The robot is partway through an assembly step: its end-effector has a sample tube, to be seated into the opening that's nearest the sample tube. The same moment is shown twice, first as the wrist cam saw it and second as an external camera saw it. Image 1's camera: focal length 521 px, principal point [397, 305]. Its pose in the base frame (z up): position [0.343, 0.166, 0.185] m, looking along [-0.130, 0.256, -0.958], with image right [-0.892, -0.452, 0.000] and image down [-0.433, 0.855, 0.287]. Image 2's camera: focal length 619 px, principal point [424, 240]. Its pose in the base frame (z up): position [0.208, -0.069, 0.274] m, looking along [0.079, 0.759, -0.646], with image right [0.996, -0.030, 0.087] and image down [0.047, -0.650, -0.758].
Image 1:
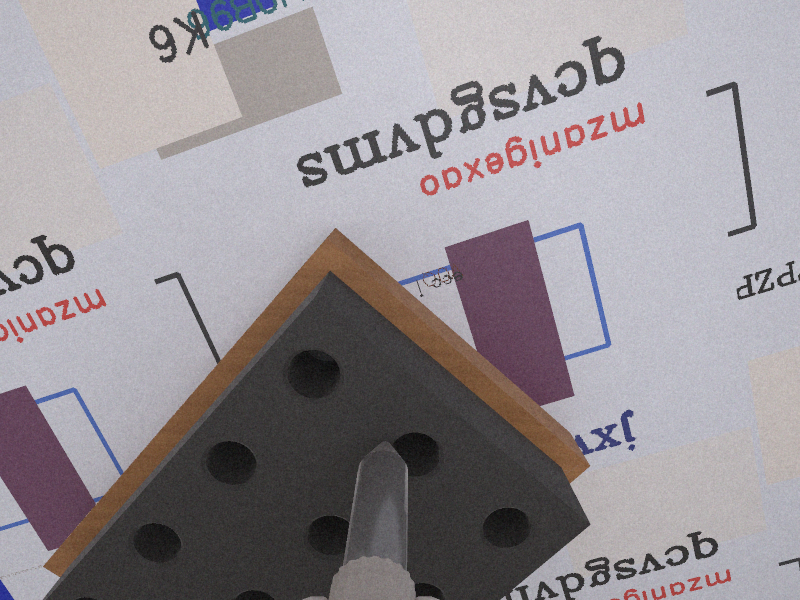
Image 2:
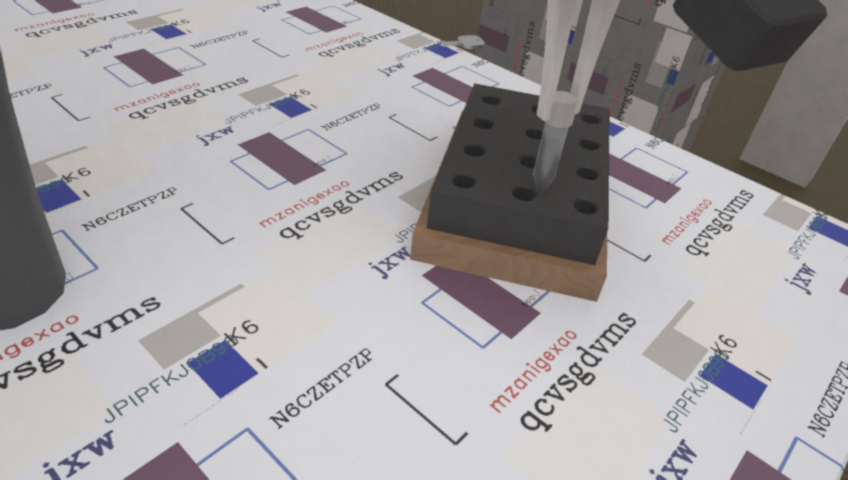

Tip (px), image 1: [385, 446]
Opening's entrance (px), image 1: [415, 457]
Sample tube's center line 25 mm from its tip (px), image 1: [380, 505]
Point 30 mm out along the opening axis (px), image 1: [419, 529]
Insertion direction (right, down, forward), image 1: [0.00, -0.29, 0.96]
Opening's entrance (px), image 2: [524, 192]
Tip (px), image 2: [539, 192]
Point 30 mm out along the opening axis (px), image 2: [533, 152]
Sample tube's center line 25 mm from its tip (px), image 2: [548, 157]
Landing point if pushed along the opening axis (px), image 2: [539, 193]
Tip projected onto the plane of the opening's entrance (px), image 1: [385, 443]
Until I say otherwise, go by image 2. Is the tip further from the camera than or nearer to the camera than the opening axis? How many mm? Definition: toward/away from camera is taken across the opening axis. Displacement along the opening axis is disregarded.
2.9 mm further
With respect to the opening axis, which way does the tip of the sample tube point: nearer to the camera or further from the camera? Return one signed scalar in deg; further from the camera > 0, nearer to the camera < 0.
-2.3
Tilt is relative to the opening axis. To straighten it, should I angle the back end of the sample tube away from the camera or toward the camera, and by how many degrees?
Toward the camera, 2.3 degrees
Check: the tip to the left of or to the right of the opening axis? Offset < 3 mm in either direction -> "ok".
Right
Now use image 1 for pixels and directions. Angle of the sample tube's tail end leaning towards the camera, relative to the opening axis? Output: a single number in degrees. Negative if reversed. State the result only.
-1.8
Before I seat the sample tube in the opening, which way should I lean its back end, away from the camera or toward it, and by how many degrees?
Toward the camera, by 1.8 degrees.
